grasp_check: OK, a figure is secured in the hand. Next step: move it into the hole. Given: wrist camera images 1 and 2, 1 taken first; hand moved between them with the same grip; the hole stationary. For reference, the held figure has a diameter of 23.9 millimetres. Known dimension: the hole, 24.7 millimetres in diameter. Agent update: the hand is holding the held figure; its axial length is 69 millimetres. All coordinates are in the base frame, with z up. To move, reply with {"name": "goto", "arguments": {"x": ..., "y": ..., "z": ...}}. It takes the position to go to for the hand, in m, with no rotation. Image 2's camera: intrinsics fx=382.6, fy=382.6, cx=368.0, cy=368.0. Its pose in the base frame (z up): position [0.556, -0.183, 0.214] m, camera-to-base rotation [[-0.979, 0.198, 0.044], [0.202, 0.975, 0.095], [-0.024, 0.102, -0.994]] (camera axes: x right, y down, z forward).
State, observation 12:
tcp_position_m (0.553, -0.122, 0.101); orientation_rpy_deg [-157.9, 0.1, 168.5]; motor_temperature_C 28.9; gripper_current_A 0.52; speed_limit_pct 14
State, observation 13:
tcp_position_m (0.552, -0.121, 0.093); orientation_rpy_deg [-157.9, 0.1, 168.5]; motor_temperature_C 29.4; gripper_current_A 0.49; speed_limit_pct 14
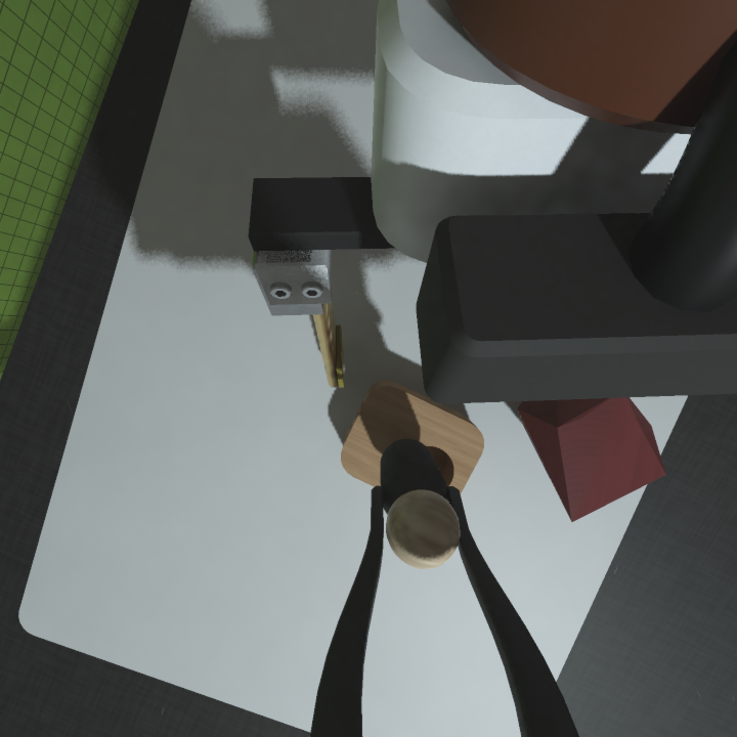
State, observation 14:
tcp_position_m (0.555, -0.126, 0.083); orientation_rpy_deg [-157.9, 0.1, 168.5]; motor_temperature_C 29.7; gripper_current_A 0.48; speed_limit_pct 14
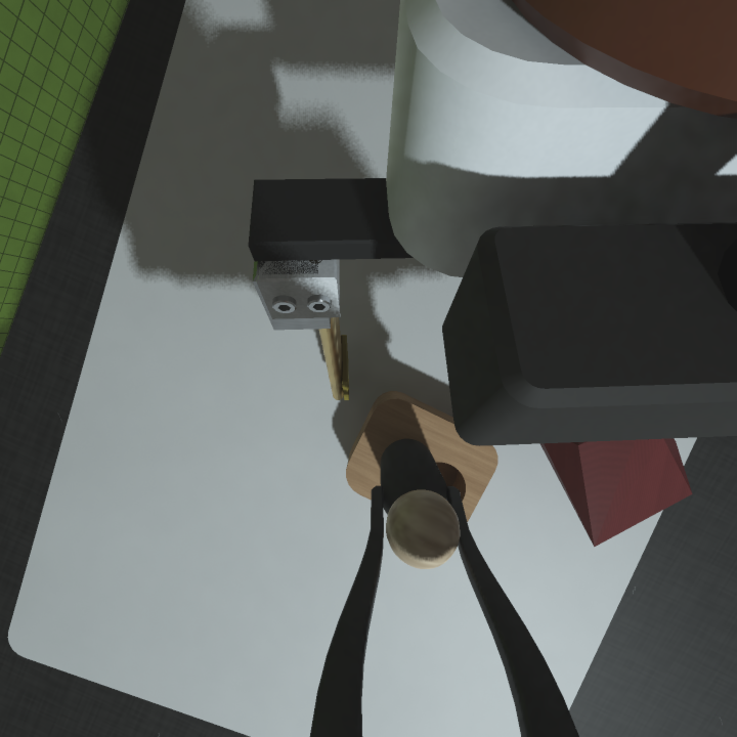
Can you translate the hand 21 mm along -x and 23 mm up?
{"name": "goto", "arguments": {"x": 0.534, "y": -0.126, "z": 0.106}}
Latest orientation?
[-157.9, 0.1, 168.5]
